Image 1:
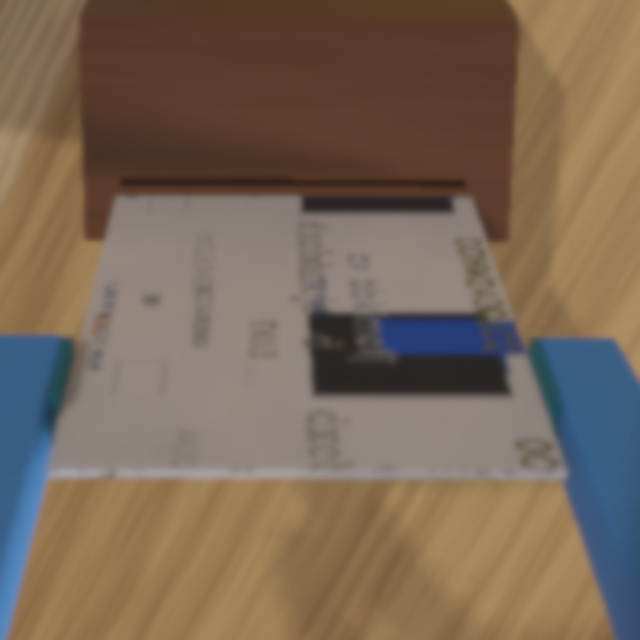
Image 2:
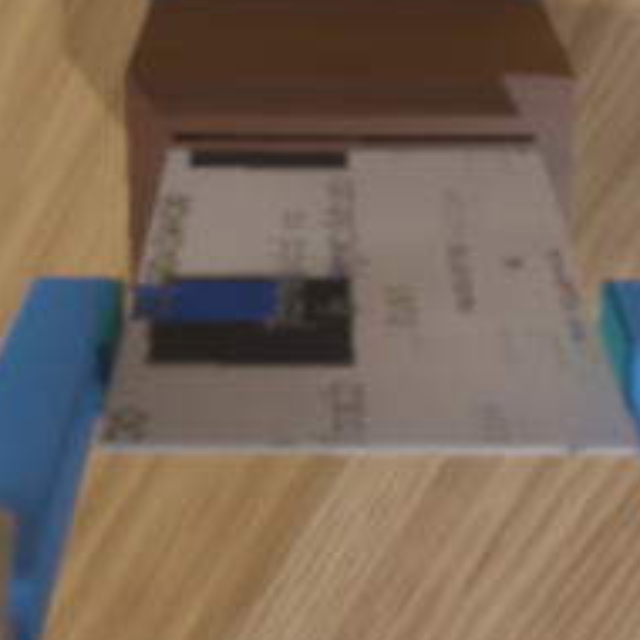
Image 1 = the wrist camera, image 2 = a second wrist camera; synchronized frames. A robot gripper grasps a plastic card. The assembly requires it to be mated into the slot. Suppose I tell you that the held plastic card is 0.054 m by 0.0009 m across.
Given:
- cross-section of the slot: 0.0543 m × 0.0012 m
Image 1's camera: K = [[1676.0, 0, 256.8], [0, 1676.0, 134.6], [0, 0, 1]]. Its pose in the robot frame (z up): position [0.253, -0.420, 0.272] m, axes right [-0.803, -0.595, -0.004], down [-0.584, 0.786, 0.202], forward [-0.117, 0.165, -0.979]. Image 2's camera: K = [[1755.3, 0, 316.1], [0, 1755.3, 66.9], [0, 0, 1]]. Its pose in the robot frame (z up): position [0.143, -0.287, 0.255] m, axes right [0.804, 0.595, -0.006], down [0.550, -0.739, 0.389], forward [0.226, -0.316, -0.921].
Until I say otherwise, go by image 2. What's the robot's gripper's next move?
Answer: It's lined up and straight, so push it straight in.
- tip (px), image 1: (293, 198)
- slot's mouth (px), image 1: (293, 183)
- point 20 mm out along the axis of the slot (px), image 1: (295, 227)
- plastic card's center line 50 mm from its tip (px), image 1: (299, 332)
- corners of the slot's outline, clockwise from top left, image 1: (126, 178), (460, 180), (459, 187), (126, 186)
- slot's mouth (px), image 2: (353, 138)
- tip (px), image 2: (354, 153)
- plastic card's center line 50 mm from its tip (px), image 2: (361, 298)
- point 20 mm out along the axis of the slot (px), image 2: (355, 186)
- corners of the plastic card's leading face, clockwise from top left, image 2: (179, 149), (529, 151), (529, 157), (179, 155)
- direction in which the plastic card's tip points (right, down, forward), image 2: [0.01, -0.30, 0.95]
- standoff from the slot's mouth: 7.0 mm
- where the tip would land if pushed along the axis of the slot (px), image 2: (353, 137)
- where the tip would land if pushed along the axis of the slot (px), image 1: (292, 183)
